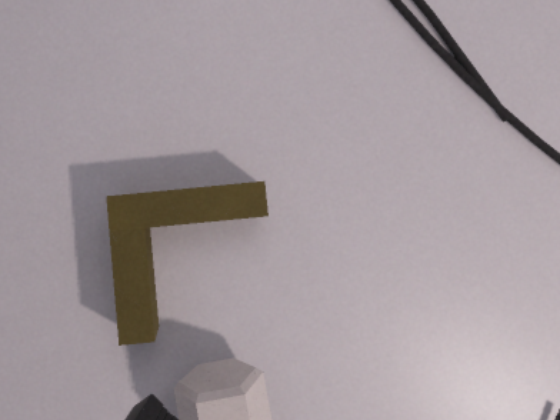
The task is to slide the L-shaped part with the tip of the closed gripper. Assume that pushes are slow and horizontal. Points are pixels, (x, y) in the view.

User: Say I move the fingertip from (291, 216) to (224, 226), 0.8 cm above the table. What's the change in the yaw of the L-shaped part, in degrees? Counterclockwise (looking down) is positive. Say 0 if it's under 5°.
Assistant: 0
